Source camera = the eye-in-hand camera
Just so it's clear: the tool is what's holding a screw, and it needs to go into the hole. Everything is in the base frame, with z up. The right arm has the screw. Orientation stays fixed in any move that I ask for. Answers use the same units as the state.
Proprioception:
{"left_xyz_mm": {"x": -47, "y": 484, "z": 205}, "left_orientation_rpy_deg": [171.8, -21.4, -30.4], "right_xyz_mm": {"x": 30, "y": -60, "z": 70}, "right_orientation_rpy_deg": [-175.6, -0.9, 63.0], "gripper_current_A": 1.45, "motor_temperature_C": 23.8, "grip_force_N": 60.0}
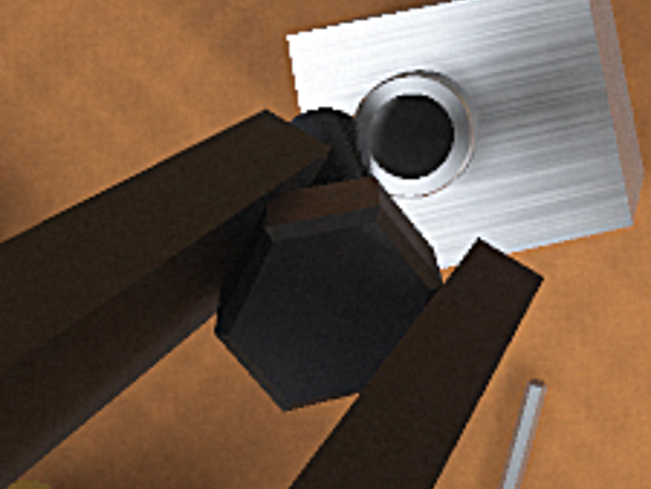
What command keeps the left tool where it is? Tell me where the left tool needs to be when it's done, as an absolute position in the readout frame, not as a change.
{"x": -47, "y": 484, "z": 205}
